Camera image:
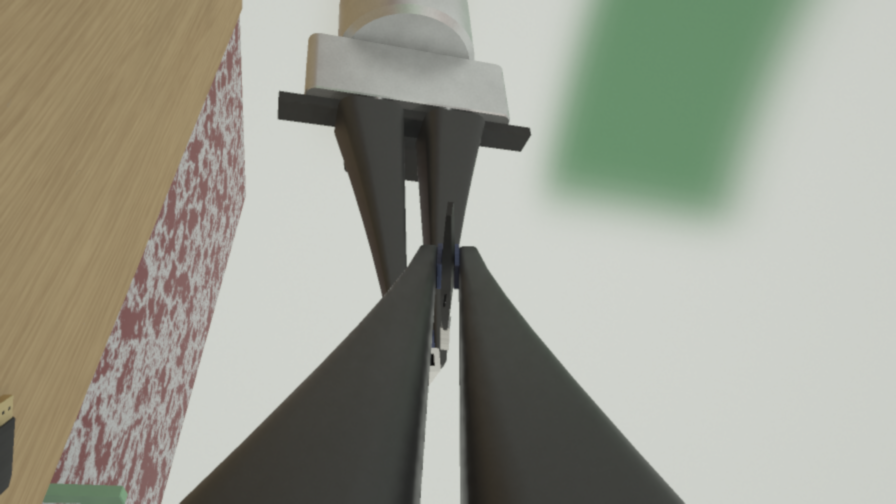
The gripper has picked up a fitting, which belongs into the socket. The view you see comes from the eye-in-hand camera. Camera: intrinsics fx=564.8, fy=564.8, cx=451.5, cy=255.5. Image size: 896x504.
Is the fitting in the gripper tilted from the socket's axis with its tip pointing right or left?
Right
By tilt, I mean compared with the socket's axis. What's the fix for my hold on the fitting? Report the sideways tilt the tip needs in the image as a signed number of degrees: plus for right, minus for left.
-15°
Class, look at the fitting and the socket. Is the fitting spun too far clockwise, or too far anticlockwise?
clockwise
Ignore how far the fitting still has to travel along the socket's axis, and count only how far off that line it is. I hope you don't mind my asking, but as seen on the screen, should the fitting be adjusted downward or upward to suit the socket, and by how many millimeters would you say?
Upward, 2.3 mm
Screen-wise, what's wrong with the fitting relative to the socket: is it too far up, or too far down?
It's too far down on the screen.
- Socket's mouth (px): (429, 359)
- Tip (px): (445, 344)
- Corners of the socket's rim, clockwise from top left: (425, 353), (433, 353), (434, 365), (425, 365)
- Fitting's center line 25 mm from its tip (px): (446, 311)
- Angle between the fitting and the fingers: 53°
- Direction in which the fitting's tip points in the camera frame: [-0.02, 0.52, 0.85]
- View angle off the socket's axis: 25°
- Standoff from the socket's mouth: 20.5 mm
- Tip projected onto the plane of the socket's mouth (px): (430, 365)
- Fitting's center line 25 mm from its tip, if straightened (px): (467, 312)
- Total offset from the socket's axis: 2.3 mm
